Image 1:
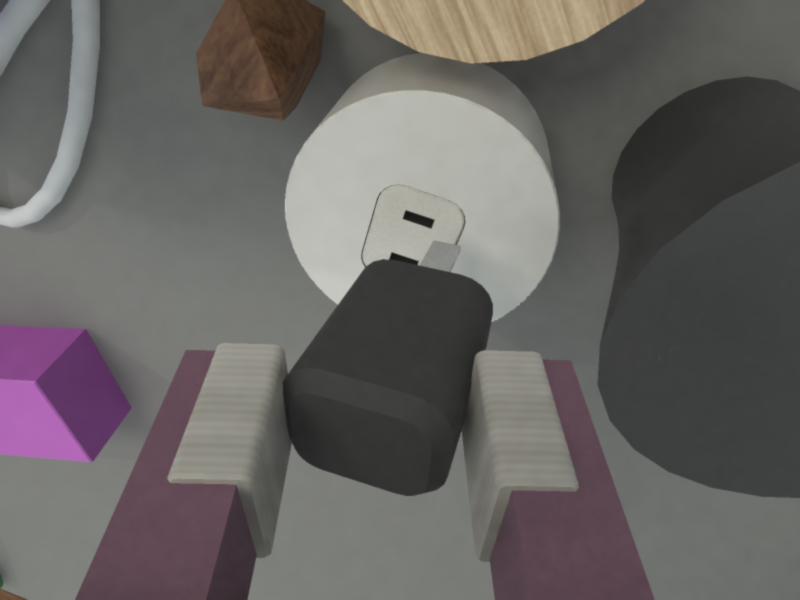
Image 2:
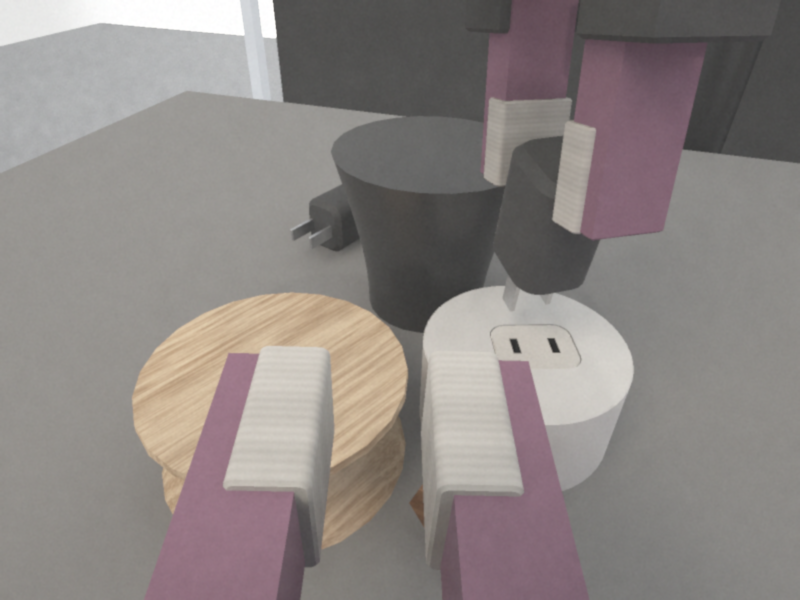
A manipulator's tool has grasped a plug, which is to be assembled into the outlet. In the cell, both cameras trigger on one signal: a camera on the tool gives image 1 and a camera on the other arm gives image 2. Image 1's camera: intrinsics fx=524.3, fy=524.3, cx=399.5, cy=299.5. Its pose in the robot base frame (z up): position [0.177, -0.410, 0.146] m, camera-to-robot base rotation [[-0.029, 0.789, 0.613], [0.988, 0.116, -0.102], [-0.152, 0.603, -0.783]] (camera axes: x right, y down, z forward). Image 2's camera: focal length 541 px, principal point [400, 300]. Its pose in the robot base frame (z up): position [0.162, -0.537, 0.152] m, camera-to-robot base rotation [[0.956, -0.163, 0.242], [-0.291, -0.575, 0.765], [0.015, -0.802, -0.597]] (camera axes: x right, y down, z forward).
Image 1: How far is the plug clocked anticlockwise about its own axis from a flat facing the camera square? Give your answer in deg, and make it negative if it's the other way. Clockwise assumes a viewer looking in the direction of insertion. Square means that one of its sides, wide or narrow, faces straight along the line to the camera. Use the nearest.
16

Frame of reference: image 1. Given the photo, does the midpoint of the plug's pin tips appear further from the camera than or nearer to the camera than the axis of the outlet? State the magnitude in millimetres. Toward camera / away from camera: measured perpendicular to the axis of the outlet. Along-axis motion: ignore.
1.3 mm nearer

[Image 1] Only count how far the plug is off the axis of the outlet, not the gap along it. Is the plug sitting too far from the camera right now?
No

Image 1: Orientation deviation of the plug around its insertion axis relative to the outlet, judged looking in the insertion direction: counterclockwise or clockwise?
counterclockwise

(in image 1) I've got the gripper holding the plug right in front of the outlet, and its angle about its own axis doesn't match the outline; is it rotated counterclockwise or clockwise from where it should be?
It's rotated 14° counterclockwise from where it should be.

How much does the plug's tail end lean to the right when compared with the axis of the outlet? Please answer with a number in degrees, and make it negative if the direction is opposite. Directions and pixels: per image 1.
-10

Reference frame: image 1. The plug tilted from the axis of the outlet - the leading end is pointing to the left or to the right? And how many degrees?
10° right
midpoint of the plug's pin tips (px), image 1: [444, 268]
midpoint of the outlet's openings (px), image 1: [411, 240]
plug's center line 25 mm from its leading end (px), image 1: [412, 334]
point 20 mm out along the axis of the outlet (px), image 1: [398, 287]
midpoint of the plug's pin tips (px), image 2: [525, 301]
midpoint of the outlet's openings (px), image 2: [534, 345]
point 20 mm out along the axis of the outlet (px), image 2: [545, 296]
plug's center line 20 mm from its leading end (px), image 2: [539, 256]
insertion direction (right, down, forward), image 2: [-0.02, 0.80, 0.60]
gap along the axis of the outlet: 11.3 mm
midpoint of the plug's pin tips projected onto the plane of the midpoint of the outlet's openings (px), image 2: [520, 328]
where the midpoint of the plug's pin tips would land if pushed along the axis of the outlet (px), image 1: [448, 243]

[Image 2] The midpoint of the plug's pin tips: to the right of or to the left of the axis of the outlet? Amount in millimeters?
5.6 mm left

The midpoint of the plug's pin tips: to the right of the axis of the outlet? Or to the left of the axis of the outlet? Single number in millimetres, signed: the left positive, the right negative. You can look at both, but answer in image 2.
5.6
